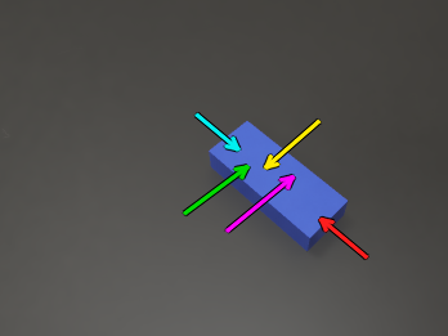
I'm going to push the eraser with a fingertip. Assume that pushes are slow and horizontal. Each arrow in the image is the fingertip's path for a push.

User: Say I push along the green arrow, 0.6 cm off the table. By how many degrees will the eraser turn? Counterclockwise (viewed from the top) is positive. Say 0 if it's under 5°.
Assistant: -25
